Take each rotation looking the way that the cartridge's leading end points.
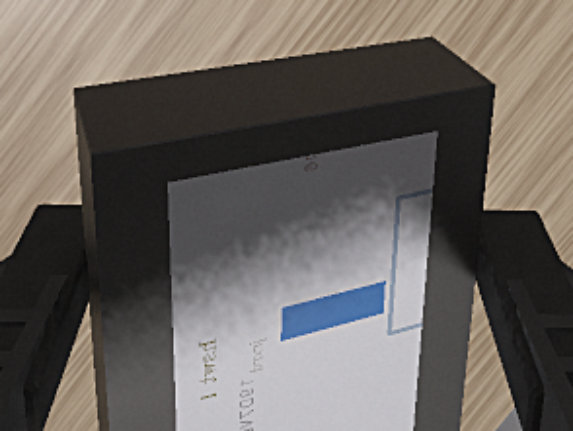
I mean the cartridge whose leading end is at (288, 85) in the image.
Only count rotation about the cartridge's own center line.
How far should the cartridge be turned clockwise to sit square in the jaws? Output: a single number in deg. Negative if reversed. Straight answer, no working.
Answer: -21
